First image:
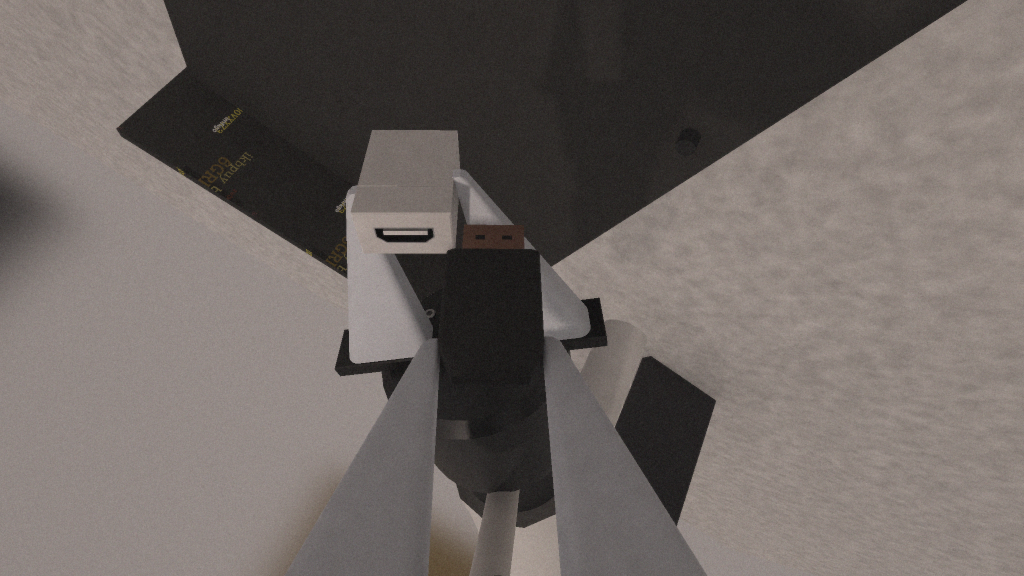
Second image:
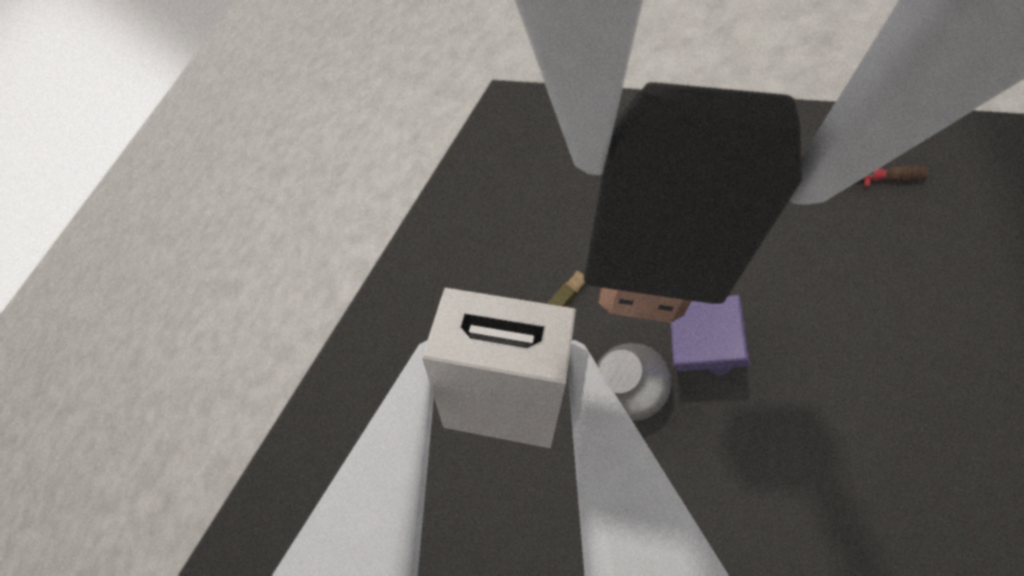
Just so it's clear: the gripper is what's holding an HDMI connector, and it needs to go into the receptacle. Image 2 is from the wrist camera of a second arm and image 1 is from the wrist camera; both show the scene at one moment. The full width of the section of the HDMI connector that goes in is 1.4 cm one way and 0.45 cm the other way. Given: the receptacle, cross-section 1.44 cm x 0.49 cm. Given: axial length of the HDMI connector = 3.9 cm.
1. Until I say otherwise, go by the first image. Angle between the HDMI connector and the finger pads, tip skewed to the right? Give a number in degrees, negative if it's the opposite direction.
2
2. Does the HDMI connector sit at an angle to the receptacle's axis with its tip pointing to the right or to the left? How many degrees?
1° right
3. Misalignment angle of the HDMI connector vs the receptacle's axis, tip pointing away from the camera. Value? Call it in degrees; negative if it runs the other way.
-1
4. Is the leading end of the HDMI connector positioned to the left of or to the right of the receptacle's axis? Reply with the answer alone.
right
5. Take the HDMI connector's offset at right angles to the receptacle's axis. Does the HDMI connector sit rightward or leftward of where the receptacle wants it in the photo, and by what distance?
Rightward, 22 mm
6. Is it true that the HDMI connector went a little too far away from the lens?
No
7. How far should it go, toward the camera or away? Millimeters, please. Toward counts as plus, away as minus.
-9 mm
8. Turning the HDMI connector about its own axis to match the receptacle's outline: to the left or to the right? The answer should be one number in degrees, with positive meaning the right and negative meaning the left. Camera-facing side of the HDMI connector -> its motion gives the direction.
0
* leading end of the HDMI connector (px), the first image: (493, 230)
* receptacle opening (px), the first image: (405, 235)
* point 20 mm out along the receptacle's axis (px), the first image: (395, 298)
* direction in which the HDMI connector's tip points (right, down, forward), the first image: [0.00, -0.79, 0.61]
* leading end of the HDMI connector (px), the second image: (640, 307)
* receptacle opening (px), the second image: (501, 331)
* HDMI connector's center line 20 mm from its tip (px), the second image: (671, 227)
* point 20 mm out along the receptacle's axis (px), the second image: (499, 259)
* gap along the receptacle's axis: 0.005 m
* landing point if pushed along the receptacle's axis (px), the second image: (634, 322)
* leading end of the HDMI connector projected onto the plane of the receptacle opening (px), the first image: (493, 217)
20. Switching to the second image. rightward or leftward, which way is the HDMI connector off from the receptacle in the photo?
rightward
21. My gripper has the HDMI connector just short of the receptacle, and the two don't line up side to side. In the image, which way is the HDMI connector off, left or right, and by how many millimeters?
Right, 22 mm
